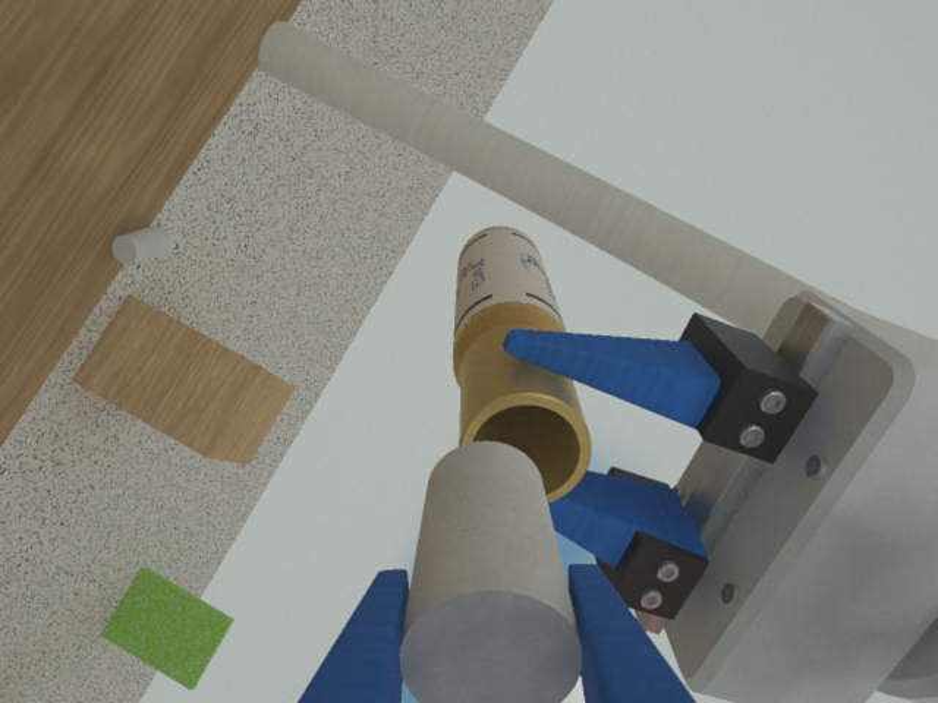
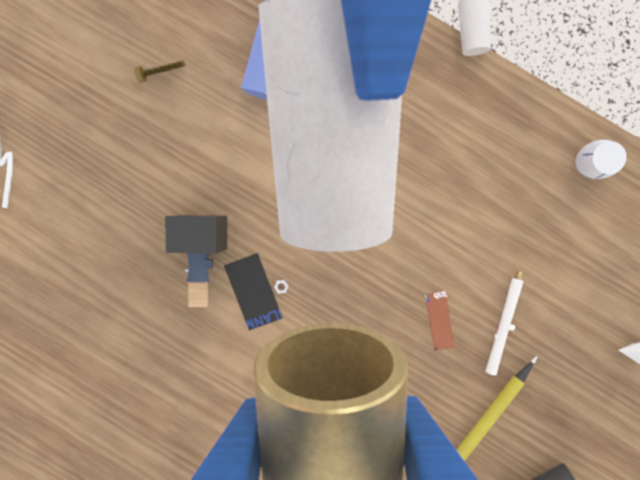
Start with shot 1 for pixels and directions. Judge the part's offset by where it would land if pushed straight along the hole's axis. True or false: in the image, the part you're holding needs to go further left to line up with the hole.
False
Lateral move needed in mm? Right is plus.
7.7 mm
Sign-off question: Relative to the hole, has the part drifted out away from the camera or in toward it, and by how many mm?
In toward the camera, 5.4 mm
